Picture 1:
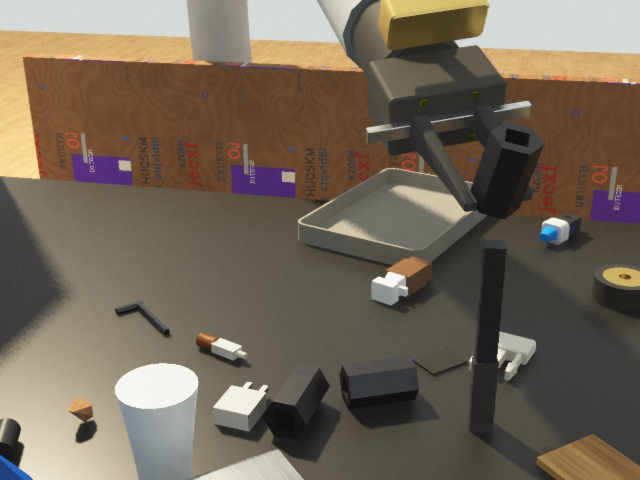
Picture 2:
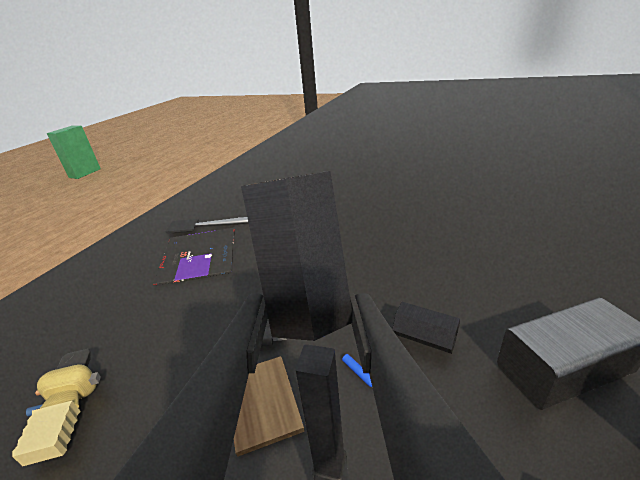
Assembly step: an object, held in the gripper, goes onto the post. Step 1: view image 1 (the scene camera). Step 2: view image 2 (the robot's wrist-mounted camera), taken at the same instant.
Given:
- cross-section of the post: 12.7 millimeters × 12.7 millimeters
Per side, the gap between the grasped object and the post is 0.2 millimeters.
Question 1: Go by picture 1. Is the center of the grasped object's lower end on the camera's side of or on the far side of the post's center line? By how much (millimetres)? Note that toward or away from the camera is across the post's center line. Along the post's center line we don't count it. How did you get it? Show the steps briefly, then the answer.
Picture 1: lower end at (493, 202), post at (494, 244)
Picture 2: lower end at (311, 320), post at (315, 359)
Let g be the gap along the axis, d the offset away from picture 1's camera, and s the offset to the right in picture 1
s ≈ -2.5 mm
In picture 1 it looks 24.0 mm out along the axis: 0.92 g + 0.4 d = 24.0
In picture 2 it looks 12.3 mm out along the axis: 0.63 g - 0.68 d + 0.38 s = 12.3
Solving: g = 24.6 mm, d = 3.3 mm
Final answer: 3.3 mm to the far side

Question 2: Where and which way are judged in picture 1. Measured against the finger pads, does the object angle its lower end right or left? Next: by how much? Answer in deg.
10° left

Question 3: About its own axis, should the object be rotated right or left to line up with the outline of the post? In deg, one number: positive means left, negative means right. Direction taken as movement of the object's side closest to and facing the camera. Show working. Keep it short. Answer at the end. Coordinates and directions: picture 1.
Across its lower end, its midline runs from (469, 196) to (517, 208)
Matched to the post, that would run from (469, 198) to (517, 206)
So it's rolled about 8° left
Final answer: -8

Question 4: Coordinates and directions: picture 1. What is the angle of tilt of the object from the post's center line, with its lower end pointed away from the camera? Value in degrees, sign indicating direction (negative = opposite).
18

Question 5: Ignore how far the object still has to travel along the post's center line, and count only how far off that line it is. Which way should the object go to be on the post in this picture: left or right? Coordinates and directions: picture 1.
right

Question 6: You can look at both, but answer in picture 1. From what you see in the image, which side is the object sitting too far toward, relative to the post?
The left
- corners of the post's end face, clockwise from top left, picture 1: (482, 239), (504, 240), (507, 248), (484, 248)
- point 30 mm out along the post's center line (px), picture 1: (498, 196)
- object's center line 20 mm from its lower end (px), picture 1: (503, 176)
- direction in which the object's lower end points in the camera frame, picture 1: [-0.14, 0.72, 0.68]
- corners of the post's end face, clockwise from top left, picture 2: (304, 343), (335, 348), (328, 376), (294, 370)
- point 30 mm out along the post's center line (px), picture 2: (307, 300)
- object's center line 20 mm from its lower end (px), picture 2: (301, 262)
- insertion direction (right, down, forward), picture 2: [0.10, 0.84, 0.54]
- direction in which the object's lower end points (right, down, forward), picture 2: [0.17, 0.97, 0.19]
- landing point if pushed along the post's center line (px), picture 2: (318, 368)
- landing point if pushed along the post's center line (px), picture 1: (490, 241)

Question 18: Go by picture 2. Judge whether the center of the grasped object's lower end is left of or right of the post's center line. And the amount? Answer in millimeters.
0.5 mm right

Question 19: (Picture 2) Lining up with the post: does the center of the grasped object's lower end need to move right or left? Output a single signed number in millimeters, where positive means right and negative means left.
-0.5
